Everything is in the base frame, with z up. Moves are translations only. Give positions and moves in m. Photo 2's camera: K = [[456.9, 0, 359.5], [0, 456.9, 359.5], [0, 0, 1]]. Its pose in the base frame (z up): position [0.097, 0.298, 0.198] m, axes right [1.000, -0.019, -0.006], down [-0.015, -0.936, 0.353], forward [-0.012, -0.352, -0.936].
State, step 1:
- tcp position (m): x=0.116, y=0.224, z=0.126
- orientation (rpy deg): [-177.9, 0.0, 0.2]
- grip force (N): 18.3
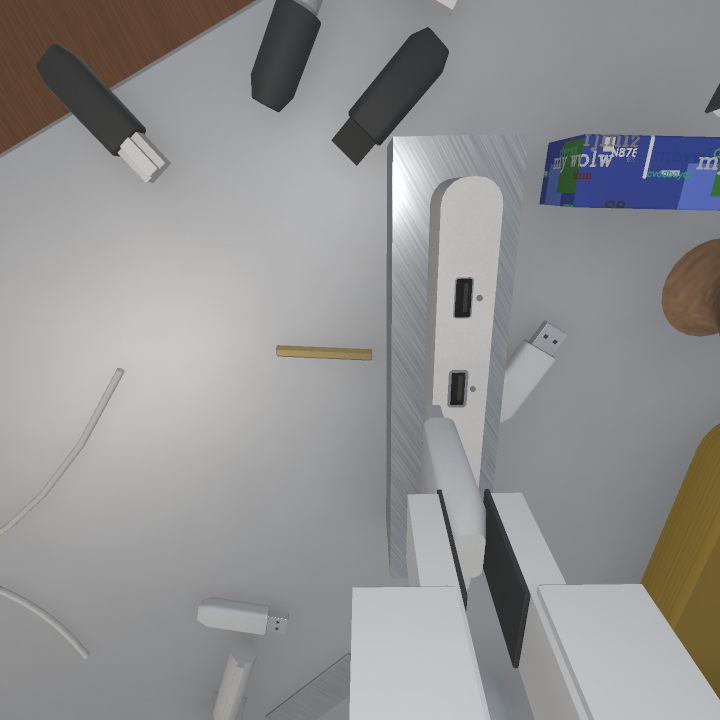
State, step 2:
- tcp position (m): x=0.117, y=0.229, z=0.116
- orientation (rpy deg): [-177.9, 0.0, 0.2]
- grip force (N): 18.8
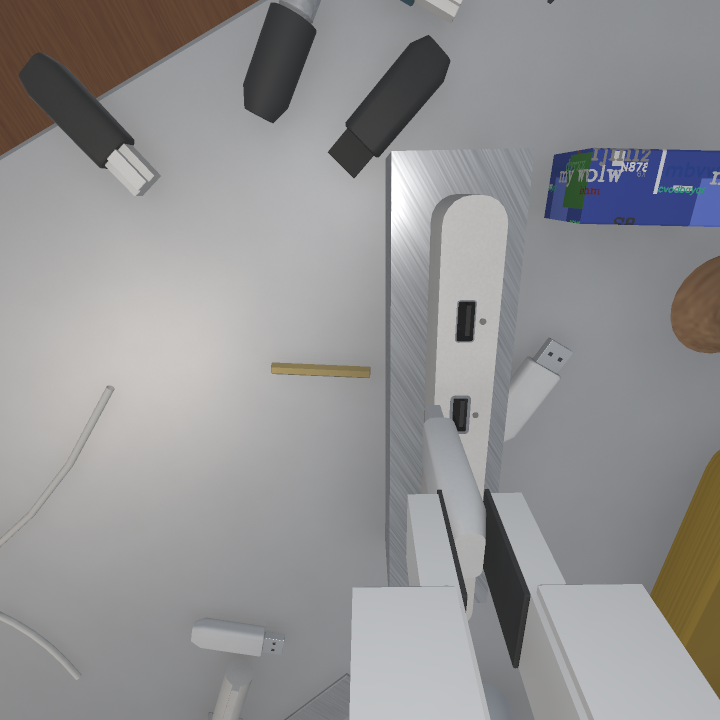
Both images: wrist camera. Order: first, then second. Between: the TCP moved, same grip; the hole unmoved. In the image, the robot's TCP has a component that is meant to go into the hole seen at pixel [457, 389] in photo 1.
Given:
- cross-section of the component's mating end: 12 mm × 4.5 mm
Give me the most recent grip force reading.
18.8 N
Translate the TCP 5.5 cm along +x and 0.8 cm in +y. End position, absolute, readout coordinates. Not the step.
x=0.172, y=0.237, z=0.116
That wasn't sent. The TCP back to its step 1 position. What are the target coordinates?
x=0.116, y=0.224, z=0.126
